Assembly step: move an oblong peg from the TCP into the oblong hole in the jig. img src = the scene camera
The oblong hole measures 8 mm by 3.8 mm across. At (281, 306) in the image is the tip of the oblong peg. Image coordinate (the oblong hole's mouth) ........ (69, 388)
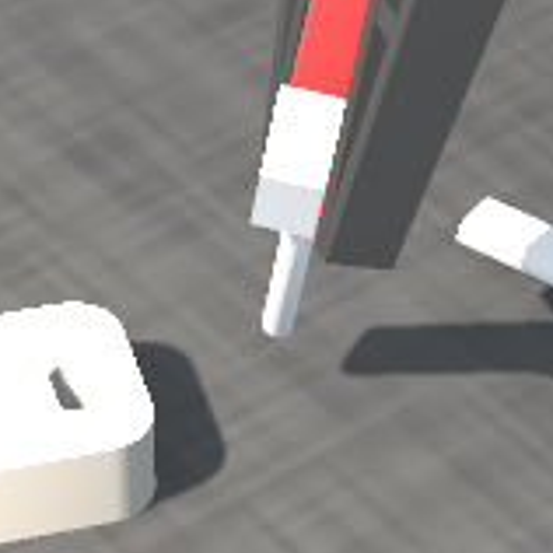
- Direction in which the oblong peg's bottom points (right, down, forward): [-0.12, 0.27, 0.96]
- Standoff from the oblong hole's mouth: 1.8 mm
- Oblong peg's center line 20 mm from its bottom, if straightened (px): (282, 174)
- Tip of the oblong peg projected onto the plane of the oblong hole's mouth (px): (281, 318)

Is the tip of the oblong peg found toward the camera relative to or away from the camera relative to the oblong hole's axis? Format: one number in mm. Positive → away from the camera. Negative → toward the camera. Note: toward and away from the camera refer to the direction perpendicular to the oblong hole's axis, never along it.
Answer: 11.6

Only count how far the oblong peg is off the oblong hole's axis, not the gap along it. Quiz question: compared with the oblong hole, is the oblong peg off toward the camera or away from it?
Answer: Away from it

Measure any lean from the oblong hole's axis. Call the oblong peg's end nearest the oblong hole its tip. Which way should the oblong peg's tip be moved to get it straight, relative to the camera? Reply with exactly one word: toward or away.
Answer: toward

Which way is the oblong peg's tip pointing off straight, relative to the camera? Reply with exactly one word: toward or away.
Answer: away

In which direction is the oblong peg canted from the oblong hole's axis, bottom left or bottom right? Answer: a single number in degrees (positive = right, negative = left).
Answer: -4

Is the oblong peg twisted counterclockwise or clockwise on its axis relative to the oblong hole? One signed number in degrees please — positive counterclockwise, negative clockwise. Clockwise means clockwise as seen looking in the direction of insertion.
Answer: -26

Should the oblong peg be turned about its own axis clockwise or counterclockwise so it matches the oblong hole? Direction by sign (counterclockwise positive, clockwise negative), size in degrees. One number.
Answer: 26

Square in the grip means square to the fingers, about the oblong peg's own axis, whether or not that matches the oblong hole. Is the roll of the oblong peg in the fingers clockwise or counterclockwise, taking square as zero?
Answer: Clockwise
